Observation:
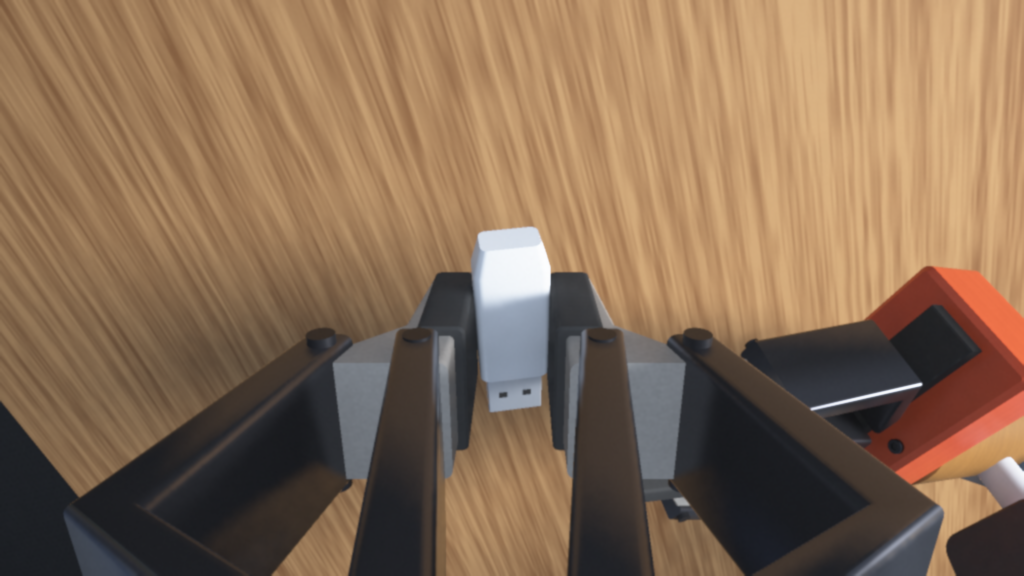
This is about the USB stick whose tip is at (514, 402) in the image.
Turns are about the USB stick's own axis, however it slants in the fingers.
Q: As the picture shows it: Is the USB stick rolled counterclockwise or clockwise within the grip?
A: Counterclockwise

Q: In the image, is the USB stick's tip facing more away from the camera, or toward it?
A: Away

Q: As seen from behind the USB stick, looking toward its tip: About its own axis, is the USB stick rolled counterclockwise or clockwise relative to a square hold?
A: Counterclockwise
